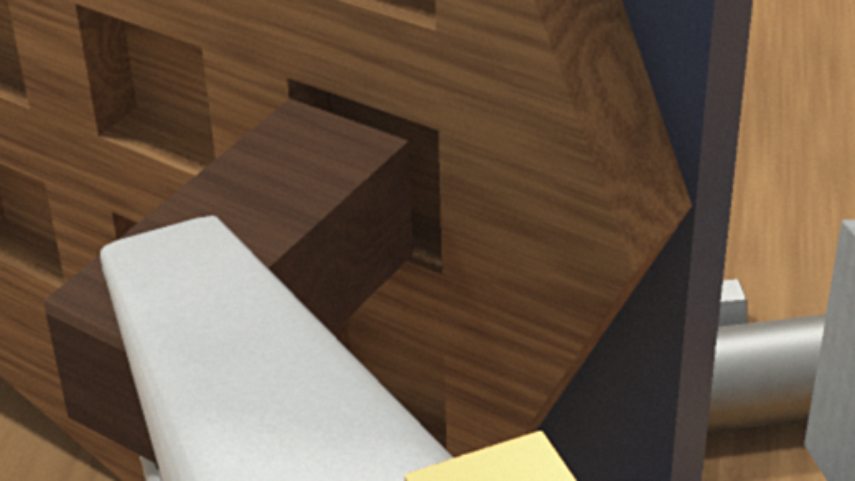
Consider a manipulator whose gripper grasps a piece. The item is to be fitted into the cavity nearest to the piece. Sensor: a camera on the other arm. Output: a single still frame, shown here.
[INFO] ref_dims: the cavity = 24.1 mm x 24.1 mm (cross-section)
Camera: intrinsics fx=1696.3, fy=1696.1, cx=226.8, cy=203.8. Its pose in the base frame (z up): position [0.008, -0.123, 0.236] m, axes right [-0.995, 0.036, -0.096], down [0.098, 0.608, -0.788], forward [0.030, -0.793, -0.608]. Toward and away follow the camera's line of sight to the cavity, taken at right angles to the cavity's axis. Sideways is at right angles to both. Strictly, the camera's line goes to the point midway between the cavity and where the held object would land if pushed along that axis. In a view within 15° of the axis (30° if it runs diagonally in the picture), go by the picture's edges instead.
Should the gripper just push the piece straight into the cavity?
Yes. It's lined up and straight, so slide it straight in.

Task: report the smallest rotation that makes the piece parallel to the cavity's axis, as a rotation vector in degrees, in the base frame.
[0, 0, 0]

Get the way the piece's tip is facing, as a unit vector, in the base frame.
[-0.65, -0.76, 0.00]

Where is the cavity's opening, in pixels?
[364, 176]

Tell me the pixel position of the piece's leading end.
[355, 173]

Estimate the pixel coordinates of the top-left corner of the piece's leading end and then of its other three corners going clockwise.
[299, 102], [406, 140], [410, 244], [308, 203]

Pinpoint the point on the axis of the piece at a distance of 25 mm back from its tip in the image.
[242, 274]

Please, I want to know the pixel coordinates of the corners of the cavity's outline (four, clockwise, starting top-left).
[287, 77], [438, 130], [442, 274], [299, 217]

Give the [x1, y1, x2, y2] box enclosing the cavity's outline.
[287, 77, 442, 274]

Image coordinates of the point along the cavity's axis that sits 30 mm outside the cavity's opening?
[228, 300]

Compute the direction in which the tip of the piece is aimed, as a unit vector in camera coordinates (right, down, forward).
[0.62, -0.53, 0.58]

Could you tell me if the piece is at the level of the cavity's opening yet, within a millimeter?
Yes

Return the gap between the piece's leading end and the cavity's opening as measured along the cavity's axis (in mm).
0

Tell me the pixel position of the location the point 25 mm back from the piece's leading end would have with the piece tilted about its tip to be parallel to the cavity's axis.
[242, 275]

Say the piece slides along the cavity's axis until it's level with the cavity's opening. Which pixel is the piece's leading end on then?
[355, 172]
